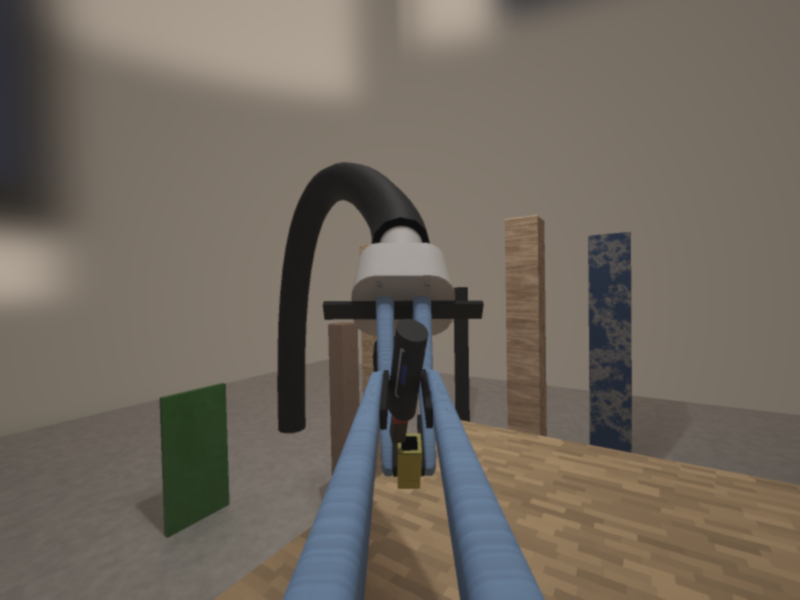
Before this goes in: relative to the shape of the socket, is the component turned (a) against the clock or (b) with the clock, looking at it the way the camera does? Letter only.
a
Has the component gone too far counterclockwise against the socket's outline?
Yes
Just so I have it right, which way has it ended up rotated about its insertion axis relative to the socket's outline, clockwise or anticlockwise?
Anticlockwise
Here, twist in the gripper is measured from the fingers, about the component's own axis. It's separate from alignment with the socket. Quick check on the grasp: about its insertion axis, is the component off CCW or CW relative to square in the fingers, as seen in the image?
CCW
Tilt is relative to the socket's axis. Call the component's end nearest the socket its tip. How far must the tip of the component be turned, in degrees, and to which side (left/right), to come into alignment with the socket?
6 degrees, right
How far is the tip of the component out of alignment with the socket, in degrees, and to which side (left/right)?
6 degrees, left
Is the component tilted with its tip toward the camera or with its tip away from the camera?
It's tilted 7° with its tip toward the camera.
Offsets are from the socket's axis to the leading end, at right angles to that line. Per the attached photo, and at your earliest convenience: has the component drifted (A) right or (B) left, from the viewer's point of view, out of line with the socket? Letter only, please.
B
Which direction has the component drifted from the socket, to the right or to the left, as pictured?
It has drifted to the left.
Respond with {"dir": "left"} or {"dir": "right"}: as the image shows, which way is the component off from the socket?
{"dir": "left"}
